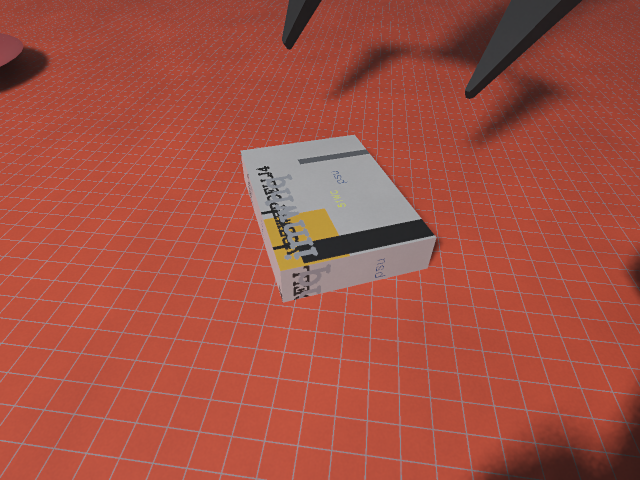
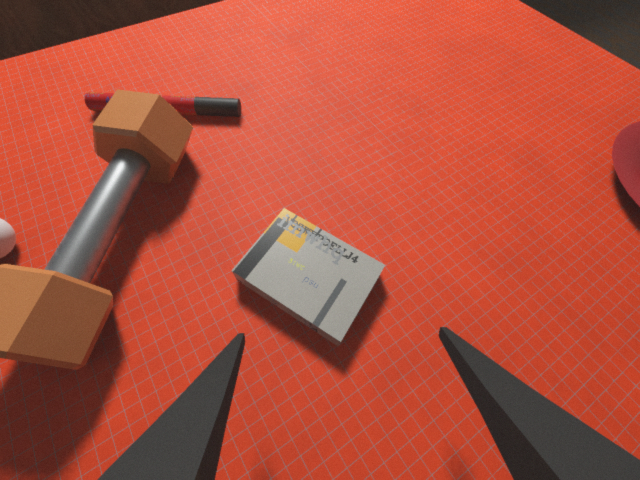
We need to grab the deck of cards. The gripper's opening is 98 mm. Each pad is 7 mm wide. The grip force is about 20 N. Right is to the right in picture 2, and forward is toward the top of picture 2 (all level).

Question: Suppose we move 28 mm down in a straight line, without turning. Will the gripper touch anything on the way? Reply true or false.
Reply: false
